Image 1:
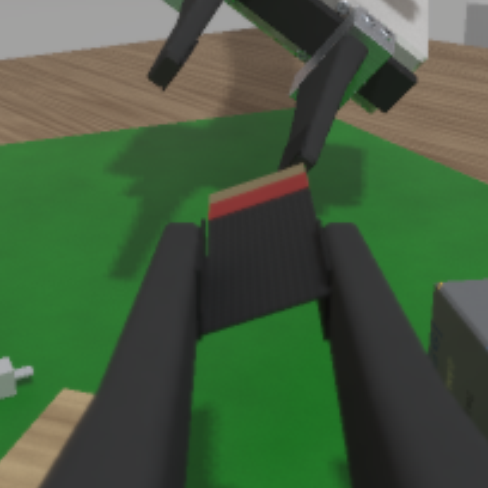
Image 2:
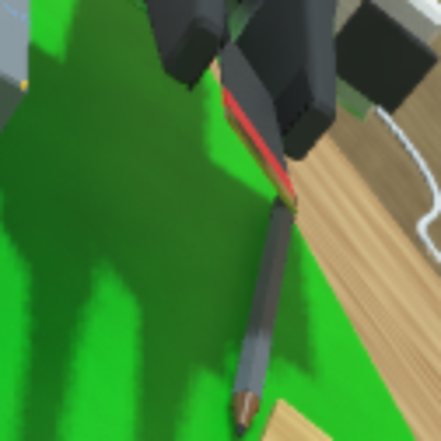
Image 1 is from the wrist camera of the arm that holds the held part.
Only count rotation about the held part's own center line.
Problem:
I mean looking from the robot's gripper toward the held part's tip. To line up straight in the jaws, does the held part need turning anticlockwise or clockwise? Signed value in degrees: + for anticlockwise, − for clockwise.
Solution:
-20
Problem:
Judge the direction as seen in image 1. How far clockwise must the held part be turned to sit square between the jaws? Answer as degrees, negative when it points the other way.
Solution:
20
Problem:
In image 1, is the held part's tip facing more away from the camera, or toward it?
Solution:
away
